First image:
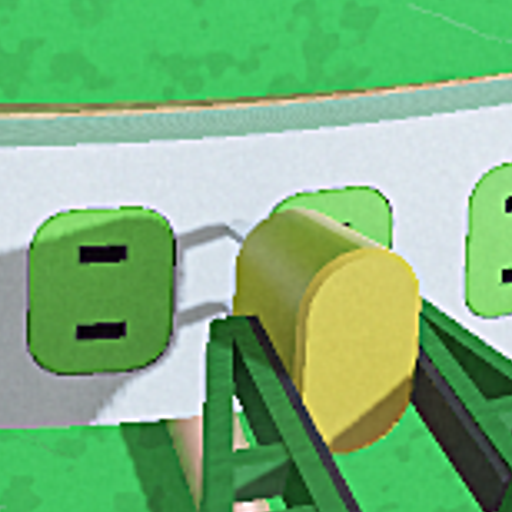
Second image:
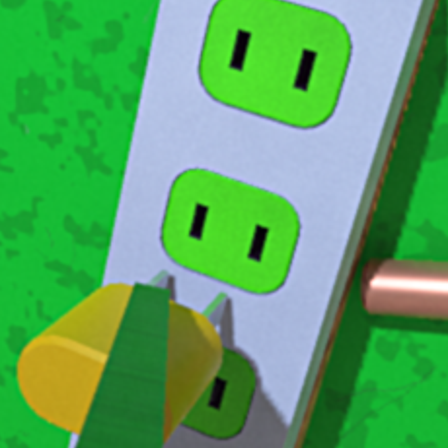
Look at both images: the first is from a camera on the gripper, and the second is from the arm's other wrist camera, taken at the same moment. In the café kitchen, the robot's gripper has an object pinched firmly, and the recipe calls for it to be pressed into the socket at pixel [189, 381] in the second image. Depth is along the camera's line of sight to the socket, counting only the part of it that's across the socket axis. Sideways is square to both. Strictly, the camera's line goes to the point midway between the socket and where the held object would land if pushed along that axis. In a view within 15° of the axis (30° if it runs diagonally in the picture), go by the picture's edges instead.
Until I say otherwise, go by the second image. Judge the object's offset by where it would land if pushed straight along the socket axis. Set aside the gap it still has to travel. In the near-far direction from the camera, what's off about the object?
It's too near the camera.

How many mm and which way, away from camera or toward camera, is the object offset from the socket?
18 mm toward the camera.

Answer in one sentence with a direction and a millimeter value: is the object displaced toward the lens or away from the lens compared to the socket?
It is displaced 18 mm toward the lens.
